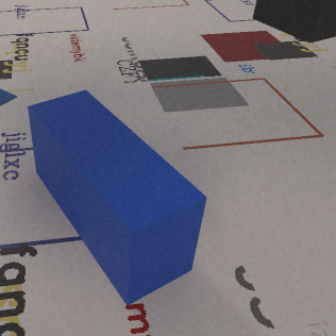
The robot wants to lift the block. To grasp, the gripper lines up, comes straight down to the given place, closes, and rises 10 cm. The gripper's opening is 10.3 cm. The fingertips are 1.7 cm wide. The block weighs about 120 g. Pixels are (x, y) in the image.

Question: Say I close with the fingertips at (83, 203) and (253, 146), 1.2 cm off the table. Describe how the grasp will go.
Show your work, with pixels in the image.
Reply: Way in: a finger hits the block at (88, 162).
Answer: A finger hits the block on the way in.
